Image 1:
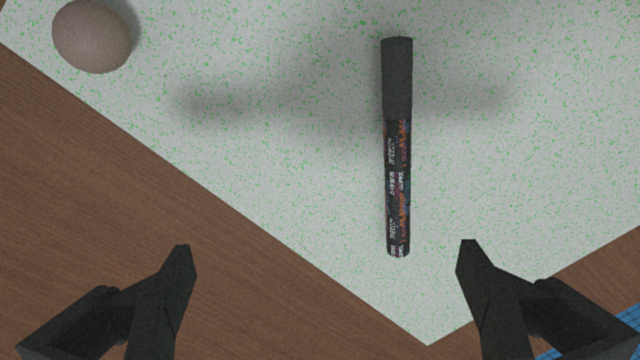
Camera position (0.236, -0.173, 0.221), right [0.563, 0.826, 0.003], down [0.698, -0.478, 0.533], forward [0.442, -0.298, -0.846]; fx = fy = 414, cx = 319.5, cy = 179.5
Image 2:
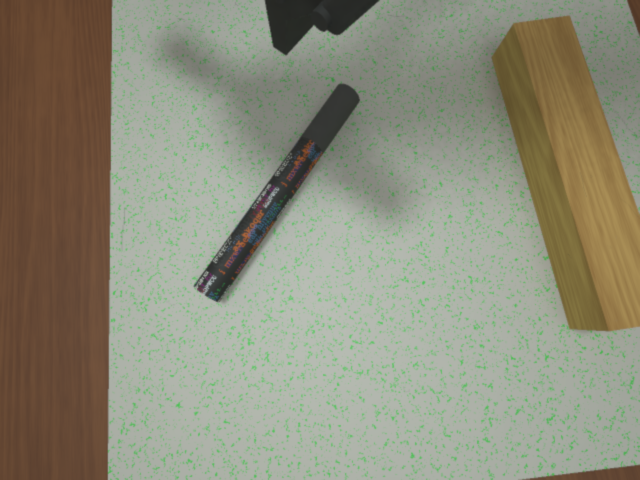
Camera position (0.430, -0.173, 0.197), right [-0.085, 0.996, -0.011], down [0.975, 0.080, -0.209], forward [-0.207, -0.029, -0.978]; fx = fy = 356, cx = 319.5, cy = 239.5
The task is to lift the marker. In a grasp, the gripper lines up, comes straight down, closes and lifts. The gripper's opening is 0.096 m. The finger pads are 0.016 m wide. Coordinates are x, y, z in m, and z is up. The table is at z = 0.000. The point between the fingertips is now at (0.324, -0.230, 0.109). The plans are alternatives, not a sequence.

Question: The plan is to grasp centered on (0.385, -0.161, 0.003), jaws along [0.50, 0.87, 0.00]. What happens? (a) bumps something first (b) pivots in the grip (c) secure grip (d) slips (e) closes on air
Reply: a

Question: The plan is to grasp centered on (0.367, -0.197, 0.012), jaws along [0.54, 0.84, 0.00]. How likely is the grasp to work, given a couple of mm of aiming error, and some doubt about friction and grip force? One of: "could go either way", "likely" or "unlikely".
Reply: could go either way

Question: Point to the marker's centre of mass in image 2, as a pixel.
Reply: (281, 187)

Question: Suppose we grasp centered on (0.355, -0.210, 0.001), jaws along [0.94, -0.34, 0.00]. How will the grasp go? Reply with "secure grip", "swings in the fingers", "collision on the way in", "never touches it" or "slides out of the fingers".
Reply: collision on the way in

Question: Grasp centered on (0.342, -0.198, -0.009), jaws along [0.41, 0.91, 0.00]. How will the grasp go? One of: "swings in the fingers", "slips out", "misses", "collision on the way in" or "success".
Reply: collision on the way in

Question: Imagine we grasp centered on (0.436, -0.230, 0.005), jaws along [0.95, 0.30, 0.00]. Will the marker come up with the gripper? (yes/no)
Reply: no

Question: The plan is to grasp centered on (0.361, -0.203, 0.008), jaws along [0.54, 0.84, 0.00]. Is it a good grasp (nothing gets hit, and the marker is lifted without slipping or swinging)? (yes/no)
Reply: yes

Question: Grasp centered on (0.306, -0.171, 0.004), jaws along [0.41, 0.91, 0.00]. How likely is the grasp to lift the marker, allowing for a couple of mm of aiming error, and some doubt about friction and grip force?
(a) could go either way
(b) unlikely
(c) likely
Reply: c

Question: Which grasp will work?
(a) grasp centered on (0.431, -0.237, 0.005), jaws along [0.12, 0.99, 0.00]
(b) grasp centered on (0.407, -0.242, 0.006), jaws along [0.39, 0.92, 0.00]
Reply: (b)

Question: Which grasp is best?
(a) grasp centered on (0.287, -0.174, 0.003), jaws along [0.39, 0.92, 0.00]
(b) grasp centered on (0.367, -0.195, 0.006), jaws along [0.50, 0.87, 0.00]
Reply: (b)
